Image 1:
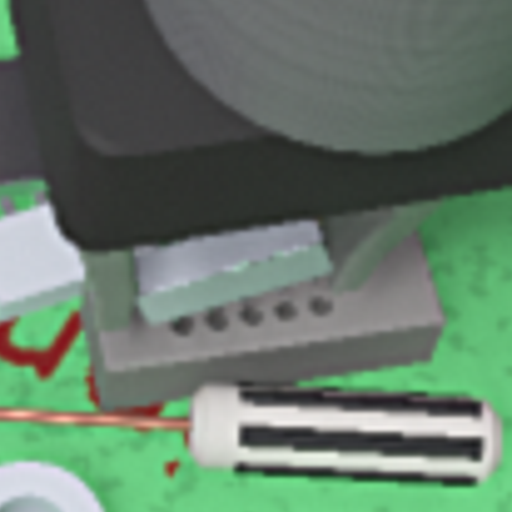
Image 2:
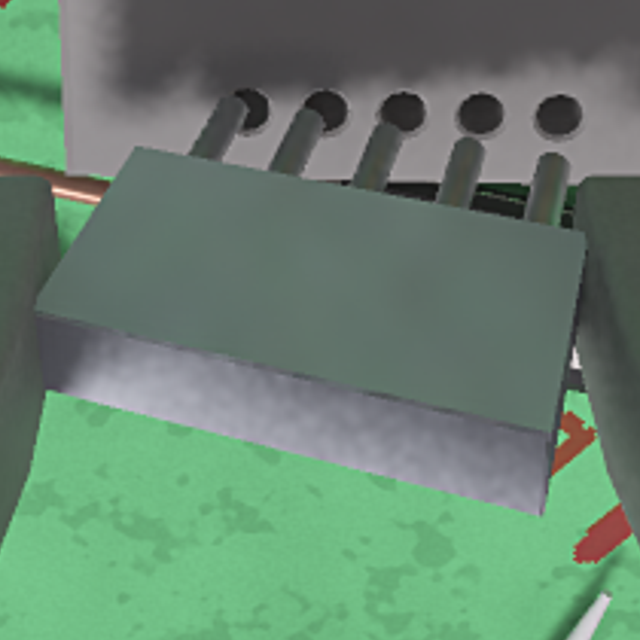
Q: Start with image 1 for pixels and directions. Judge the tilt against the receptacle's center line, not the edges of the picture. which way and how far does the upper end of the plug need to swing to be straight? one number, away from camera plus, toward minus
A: +17.1°
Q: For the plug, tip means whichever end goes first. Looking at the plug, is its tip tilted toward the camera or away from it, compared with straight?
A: away
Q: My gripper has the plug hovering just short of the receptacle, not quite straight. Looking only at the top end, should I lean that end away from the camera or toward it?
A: Away from the camera.
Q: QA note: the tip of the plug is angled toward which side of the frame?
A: Right
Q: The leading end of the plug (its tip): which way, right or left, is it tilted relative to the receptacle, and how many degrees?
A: Right, 11.6°
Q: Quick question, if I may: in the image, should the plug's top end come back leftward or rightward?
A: It should come back 11.6° rightward.
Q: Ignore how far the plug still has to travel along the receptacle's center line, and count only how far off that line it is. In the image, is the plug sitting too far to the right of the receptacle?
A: No
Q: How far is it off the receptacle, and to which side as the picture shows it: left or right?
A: 2.4 mm to the left
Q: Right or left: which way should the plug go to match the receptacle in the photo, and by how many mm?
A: Right, 2.4 mm
